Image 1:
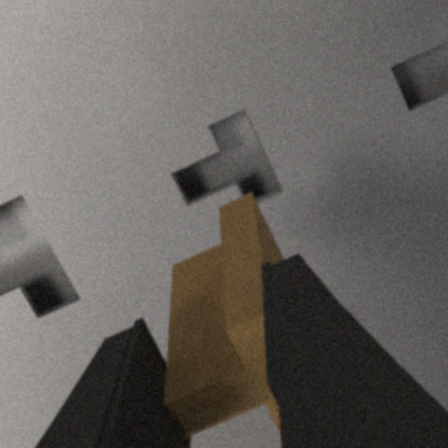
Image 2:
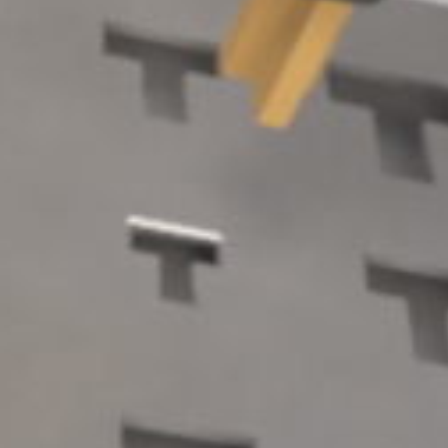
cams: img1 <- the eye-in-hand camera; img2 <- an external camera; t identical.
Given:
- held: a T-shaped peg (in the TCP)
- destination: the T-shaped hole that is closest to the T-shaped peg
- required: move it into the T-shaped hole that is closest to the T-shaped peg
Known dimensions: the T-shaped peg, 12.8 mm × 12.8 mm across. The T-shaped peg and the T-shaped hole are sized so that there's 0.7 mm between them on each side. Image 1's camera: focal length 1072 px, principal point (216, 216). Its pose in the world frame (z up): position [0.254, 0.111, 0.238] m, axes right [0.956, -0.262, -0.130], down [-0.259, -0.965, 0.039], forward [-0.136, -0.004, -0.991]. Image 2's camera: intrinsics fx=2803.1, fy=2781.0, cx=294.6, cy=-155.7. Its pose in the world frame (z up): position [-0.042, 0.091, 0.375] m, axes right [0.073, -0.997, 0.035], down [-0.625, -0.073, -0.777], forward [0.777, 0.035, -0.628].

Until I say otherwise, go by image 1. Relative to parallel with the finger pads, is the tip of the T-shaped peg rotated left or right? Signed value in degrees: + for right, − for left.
0
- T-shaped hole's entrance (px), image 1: (221, 170)
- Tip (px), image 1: (226, 255)
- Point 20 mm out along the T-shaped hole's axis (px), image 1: (223, 212)
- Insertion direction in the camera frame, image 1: [-0.01, -0.33, 0.94]
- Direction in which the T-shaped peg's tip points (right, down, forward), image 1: [-0.02, -0.33, 0.94]
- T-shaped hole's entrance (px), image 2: (177, 264)
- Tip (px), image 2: (265, 97)
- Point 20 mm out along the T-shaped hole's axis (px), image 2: (225, 171)
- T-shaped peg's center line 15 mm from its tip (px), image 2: (303, 20)
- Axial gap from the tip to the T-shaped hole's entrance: 35.3 mm
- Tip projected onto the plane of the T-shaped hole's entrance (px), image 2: (179, 265)
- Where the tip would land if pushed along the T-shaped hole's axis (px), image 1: (222, 172)
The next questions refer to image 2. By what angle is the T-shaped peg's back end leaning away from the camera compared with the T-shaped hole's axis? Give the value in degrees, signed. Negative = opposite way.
0
